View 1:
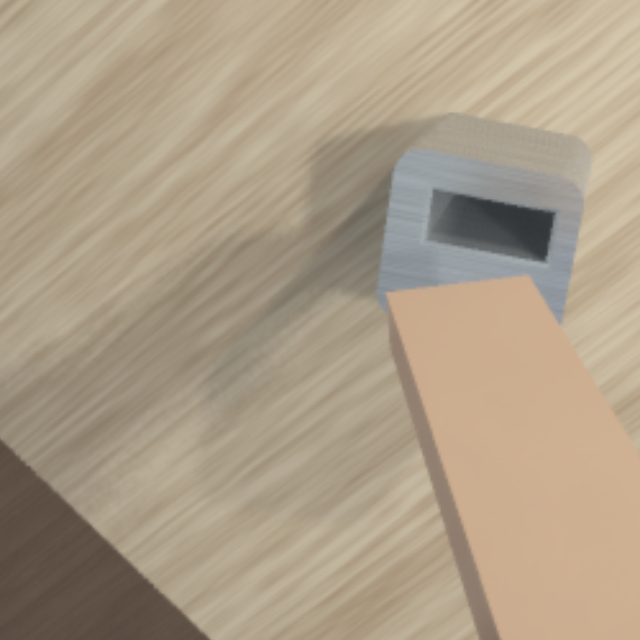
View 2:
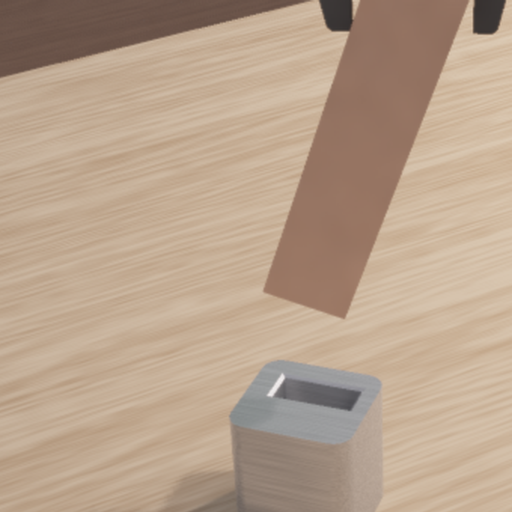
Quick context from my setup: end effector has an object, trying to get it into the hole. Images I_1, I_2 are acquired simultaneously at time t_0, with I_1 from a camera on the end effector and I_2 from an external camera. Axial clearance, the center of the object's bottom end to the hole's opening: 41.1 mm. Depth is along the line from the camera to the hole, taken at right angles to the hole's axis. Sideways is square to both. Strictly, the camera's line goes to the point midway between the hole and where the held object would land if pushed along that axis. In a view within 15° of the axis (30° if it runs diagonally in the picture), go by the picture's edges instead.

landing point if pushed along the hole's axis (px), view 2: [311, 400]
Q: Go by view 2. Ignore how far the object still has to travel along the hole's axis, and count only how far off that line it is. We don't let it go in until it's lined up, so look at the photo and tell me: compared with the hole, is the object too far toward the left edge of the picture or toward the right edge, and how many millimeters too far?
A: Toward the left edge, 2 mm
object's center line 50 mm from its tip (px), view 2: [352, 169]
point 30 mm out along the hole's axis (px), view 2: [313, 315]
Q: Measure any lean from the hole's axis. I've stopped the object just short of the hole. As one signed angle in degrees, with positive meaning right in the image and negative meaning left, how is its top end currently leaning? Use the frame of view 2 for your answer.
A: 17°
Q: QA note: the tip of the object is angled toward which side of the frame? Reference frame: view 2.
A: Left
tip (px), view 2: [306, 294]
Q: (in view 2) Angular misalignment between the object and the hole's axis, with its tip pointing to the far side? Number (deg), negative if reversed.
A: +10
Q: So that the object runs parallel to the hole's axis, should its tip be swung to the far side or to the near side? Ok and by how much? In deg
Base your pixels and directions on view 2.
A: near side, 10 deg
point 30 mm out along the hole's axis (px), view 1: [470, 268]
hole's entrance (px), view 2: [316, 391]
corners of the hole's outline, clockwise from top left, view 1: [432, 190], [554, 213], [545, 264], [424, 241]
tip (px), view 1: [460, 311]
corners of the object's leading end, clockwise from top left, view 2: [269, 270], [350, 297], [344, 319], [262, 292]
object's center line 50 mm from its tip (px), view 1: [520, 445]
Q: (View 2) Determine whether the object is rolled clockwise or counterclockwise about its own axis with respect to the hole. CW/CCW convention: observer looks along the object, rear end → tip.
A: counterclockwise
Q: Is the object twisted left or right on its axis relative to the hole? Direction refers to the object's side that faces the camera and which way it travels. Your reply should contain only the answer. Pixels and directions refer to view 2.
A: right
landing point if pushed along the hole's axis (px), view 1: [487, 249]
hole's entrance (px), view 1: [489, 227]
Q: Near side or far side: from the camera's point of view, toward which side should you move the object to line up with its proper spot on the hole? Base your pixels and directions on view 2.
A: Far side
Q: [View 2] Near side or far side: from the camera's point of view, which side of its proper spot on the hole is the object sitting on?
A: Near side
